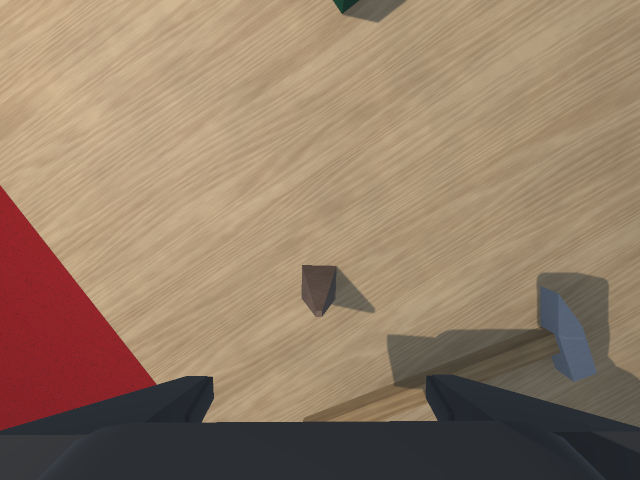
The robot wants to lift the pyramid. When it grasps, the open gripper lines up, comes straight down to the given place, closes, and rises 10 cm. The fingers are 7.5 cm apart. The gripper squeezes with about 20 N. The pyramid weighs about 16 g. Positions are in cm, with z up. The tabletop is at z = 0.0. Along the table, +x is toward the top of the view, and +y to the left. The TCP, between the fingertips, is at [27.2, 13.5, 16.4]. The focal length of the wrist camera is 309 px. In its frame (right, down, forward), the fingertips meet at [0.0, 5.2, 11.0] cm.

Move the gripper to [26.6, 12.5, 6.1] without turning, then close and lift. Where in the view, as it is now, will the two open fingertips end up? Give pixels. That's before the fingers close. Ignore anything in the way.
[279, 303] and [388, 303]

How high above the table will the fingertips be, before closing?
6.1 cm

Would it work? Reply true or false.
true

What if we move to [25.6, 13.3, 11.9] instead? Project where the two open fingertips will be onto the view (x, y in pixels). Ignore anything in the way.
[250, 360] and [398, 360]

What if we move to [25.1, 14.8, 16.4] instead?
[181, 441] and [387, 440]

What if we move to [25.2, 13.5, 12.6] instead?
[242, 376] and [396, 375]

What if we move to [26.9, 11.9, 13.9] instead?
[271, 358] and [442, 357]
